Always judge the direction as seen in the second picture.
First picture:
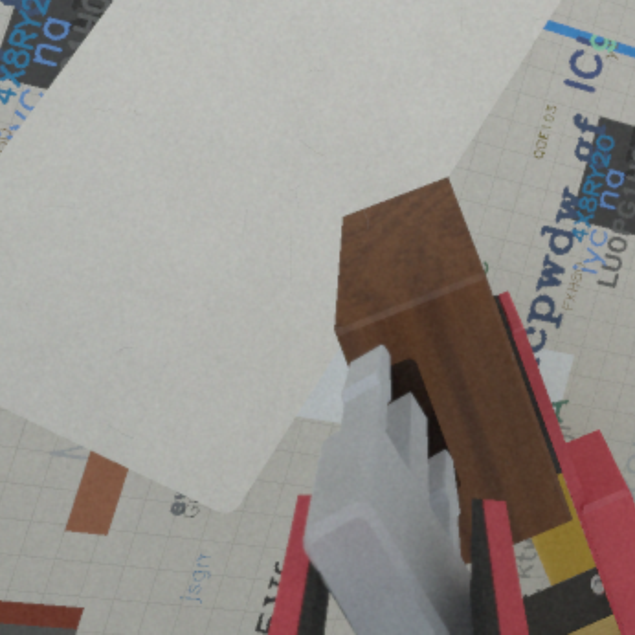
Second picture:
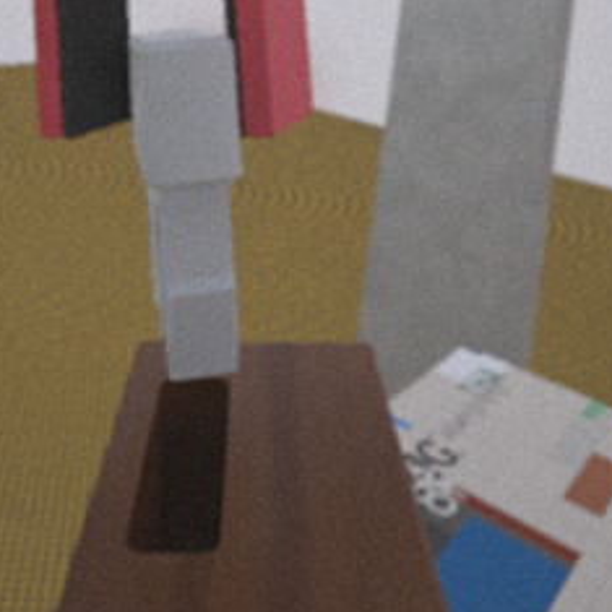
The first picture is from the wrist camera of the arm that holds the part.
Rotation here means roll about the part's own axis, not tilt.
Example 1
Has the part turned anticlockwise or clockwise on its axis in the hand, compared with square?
anticlockwise

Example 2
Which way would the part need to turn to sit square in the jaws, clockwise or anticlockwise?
clockwise
